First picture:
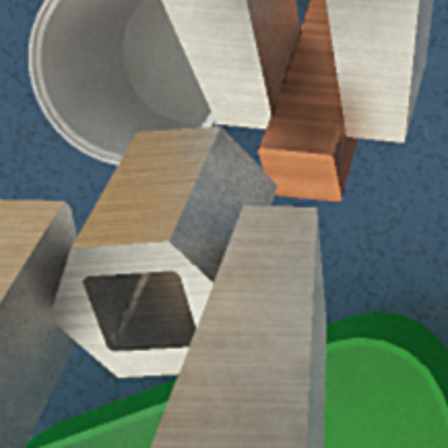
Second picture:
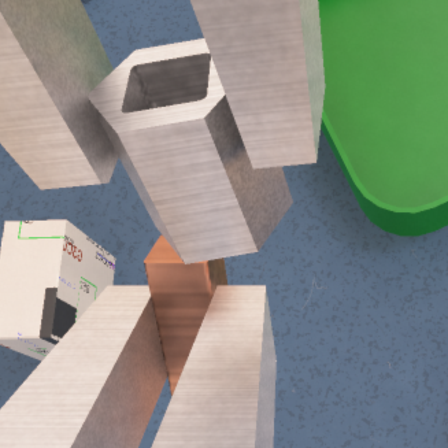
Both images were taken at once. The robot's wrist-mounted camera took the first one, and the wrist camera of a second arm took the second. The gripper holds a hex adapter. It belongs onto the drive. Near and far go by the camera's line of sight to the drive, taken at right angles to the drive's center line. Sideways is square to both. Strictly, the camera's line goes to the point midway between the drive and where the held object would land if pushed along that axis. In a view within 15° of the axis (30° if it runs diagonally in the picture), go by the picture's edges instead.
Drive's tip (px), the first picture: [300, 175]
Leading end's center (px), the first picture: [197, 189]
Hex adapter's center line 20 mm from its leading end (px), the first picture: [148, 298]
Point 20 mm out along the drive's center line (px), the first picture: [258, 311]
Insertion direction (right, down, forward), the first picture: [0.13, -0.77, 0.62]
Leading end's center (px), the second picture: [225, 215]
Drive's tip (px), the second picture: [183, 248]
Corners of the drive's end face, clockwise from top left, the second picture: [161, 234], [221, 234], [206, 263], [142, 263]
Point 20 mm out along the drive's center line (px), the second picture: [161, 121]
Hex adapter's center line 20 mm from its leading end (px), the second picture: [174, 96]
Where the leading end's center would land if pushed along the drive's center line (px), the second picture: [233, 271]
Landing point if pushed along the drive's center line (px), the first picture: [218, 132]

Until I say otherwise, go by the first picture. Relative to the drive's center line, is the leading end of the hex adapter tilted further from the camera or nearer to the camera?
Further

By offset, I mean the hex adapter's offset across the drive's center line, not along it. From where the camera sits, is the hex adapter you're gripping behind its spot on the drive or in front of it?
In front

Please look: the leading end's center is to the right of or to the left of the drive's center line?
Left

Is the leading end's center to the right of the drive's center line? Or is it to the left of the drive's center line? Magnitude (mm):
Left, 11.1 mm

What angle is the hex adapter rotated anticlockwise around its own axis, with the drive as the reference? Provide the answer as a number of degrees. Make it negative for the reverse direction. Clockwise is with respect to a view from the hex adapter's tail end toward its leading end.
6

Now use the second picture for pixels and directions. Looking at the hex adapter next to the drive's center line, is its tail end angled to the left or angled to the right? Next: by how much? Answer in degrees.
Left, 12°
